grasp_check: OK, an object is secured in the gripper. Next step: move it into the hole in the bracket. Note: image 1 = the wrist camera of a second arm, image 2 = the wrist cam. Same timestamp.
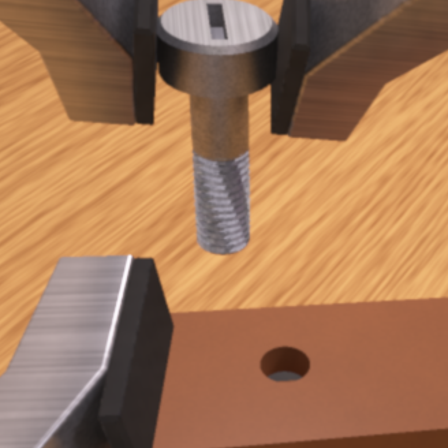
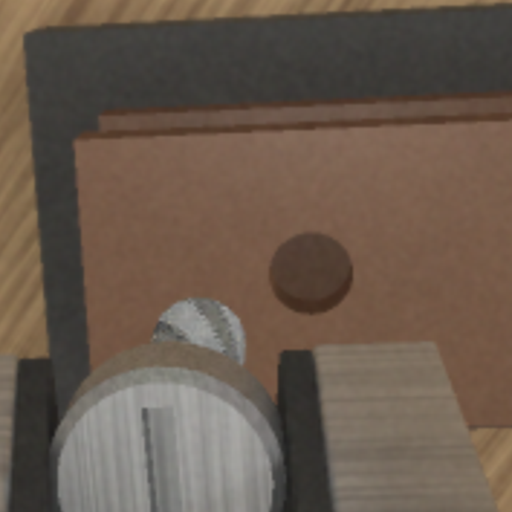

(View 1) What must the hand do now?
Shift the object 9.6 mm to the right. Then guide it straight in.
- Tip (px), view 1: (223, 239)
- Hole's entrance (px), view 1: (285, 364)
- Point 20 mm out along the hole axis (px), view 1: (287, 274)
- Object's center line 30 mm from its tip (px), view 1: (218, 56)
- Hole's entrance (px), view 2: (311, 273)
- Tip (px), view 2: (199, 340)
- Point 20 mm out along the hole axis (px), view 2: (312, 323)
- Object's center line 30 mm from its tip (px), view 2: (170, 460)
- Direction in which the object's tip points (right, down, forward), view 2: [0.08, -0.29, 0.96]
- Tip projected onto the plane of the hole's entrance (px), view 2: (216, 271)
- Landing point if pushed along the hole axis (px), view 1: (227, 365)
